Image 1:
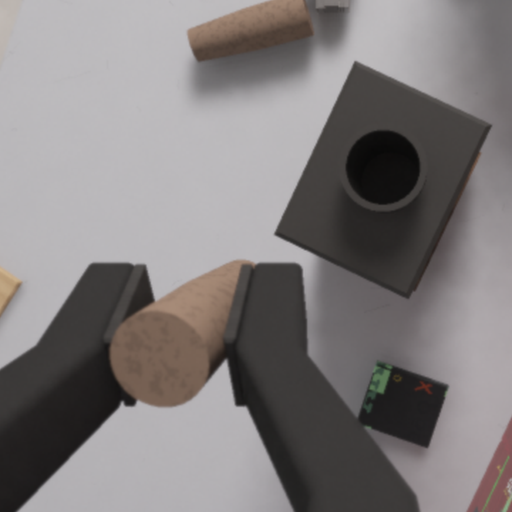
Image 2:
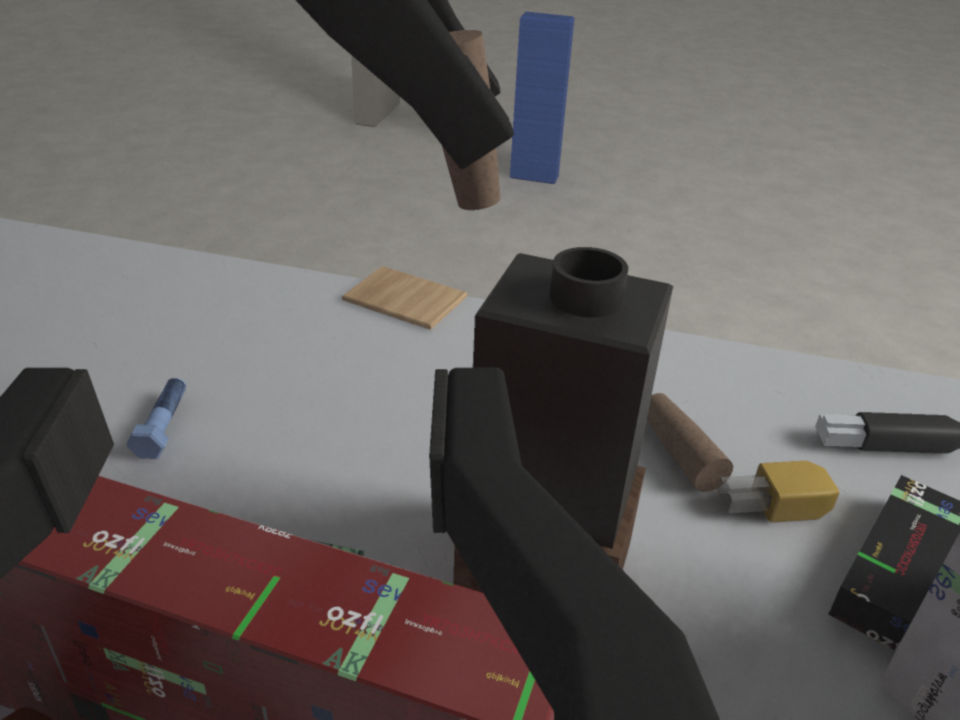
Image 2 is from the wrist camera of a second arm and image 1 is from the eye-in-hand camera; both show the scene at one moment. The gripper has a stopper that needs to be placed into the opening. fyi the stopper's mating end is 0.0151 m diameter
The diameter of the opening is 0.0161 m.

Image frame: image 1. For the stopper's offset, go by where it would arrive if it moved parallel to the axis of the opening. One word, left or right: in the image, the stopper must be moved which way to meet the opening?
right
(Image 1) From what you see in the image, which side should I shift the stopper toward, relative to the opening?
The right
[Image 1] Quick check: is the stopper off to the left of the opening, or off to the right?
It's off to the left.
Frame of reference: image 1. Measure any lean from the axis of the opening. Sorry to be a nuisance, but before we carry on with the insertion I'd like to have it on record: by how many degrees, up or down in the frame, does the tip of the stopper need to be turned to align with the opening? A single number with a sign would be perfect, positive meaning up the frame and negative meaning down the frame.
-11°
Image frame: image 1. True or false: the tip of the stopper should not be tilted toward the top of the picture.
True
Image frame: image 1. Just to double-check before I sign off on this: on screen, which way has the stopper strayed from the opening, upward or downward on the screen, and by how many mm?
Downward, 26 mm
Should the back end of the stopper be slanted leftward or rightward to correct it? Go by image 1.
It should be slanted rightward.
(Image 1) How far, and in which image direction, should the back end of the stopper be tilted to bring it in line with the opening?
4° to the right
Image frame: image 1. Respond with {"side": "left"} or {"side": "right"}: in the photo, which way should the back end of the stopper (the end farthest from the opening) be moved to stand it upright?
{"side": "right"}
